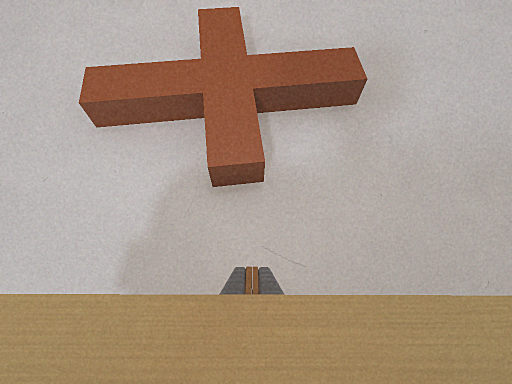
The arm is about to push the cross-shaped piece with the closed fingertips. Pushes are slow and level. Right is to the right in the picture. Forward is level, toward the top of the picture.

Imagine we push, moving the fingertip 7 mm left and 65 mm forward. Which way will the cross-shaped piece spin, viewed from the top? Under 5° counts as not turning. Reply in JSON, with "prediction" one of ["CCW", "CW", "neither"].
{"prediction": "neither"}

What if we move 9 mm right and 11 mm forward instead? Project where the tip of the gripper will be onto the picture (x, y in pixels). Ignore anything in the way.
(275, 251)

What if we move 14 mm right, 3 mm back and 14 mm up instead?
(293, 278)
